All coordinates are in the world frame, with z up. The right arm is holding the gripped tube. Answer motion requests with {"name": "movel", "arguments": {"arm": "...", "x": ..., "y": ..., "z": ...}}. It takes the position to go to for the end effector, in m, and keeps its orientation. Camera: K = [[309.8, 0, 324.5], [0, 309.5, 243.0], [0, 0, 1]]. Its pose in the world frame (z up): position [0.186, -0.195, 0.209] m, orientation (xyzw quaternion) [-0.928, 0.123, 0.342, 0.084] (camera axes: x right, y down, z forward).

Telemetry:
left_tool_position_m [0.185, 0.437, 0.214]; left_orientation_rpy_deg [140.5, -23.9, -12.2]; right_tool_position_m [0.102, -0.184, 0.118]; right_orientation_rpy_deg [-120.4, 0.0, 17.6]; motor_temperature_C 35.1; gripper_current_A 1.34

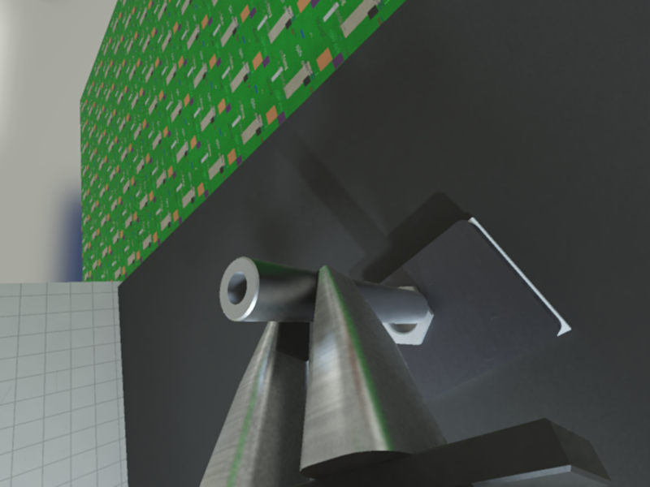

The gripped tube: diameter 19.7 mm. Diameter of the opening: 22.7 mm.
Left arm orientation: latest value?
[140.5, -23.9, -12.2]
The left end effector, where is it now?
[0.185, 0.437, 0.214]
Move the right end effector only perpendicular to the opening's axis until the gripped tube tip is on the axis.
{"name": "movel", "arguments": {"arm": "right", "x": 0.091, "y": -0.188, "z": 0.118}}
